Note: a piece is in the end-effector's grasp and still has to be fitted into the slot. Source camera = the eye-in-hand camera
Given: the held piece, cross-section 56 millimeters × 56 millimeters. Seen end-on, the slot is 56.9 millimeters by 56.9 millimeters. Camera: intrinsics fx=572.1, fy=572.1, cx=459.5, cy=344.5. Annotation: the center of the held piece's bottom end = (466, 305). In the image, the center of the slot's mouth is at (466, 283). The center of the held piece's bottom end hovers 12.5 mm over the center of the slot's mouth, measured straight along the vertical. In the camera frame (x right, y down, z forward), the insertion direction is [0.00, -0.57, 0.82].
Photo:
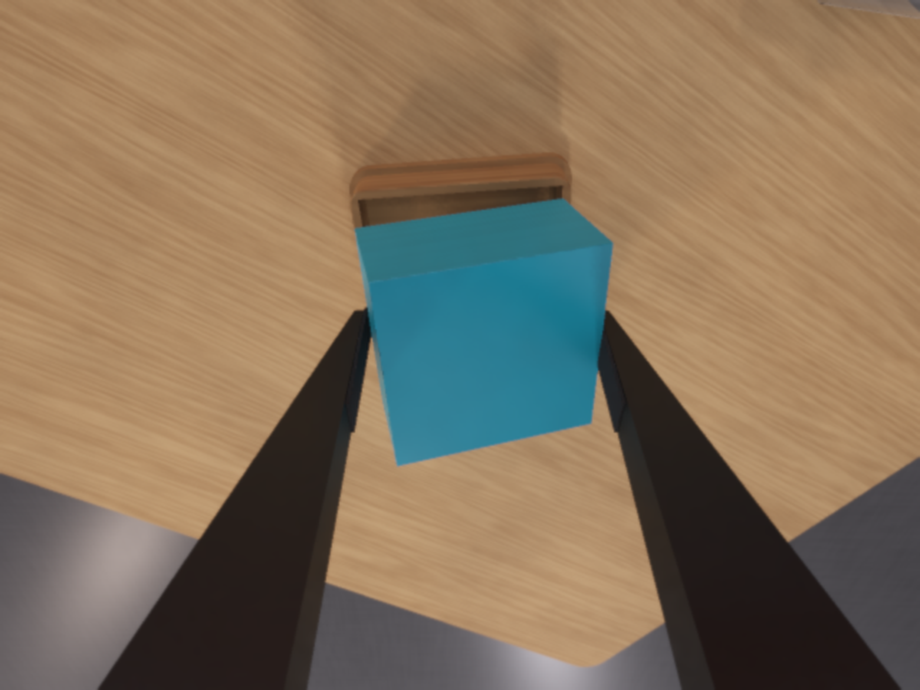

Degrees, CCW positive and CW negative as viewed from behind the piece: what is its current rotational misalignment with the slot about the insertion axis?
-2°

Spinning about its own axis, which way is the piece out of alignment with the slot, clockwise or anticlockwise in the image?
It's out clockwise.

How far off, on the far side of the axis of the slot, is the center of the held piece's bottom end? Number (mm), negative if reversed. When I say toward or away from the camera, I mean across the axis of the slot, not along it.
0

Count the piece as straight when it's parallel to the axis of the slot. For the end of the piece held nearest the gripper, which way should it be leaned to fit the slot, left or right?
left

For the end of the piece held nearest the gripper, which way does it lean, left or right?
right

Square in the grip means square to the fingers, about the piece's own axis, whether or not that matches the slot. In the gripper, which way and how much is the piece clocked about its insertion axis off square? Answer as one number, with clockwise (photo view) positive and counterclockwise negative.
-3°

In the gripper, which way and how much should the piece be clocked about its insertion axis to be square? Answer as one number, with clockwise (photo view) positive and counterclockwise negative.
3°
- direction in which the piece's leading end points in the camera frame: [-0.25, -0.55, 0.80]
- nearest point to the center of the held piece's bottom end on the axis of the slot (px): (466, 304)
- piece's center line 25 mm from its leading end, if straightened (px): (467, 356)
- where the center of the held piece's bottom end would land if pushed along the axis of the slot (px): (465, 284)
